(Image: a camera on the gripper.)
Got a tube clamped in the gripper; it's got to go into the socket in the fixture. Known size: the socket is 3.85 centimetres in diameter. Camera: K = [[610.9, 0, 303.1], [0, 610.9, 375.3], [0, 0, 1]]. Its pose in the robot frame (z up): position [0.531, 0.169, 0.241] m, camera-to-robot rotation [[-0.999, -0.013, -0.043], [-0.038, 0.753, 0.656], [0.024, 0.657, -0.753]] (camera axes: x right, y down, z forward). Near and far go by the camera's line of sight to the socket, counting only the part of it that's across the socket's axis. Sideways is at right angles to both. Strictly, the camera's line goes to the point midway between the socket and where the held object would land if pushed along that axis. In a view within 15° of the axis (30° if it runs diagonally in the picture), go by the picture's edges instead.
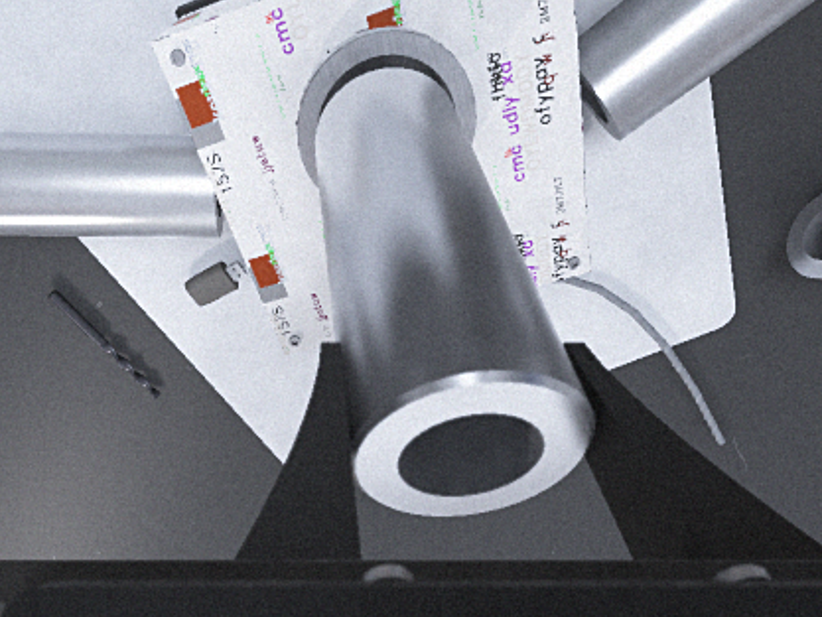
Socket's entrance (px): [386, 131]
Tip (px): [385, 141]
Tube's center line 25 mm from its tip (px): [399, 192]
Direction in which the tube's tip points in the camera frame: [-0.04, -0.74, 0.67]
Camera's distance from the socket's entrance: 18.4 cm
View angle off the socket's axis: 17°
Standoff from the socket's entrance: 10.1 mm
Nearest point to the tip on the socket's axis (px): [390, 142]
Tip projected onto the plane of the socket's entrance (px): [381, 131]

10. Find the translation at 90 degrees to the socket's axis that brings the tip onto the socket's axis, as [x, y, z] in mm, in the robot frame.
[-1.2, 0.1, 0.0]

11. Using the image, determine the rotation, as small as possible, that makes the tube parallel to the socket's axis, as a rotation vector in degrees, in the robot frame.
[11, 3, 0]

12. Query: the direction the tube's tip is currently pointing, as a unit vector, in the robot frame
[0.02, -0.12, -0.99]

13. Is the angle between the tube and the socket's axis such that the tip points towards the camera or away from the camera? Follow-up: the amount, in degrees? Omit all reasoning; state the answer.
11° towards

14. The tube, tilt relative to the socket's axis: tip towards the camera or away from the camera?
Towards

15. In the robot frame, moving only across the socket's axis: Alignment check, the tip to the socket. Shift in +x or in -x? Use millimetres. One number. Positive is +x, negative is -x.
-1.2
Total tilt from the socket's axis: 11°
